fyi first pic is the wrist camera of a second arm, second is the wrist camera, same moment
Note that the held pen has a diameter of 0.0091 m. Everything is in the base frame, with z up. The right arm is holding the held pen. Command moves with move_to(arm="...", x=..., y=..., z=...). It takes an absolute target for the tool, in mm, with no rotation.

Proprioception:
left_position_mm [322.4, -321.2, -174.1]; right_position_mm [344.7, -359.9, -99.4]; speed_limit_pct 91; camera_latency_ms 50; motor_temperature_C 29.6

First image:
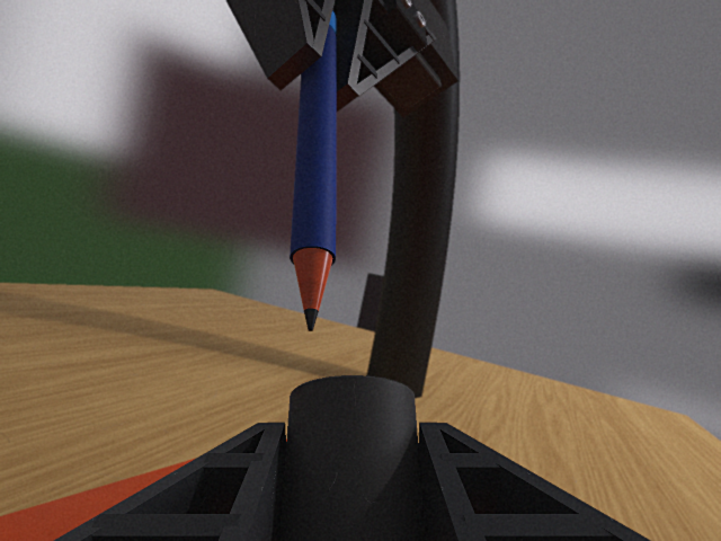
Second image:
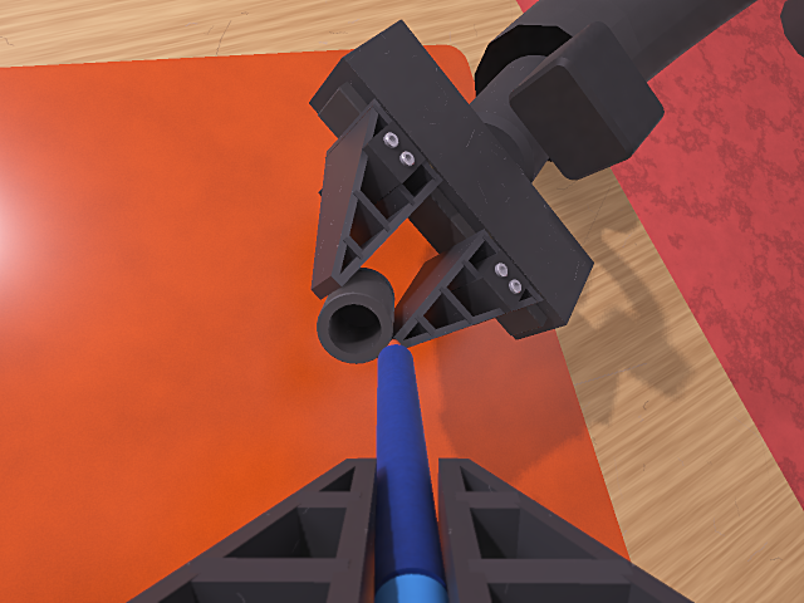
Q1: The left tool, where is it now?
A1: [322.4, -321.2, -174.1]
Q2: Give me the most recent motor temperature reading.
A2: 29.6 C
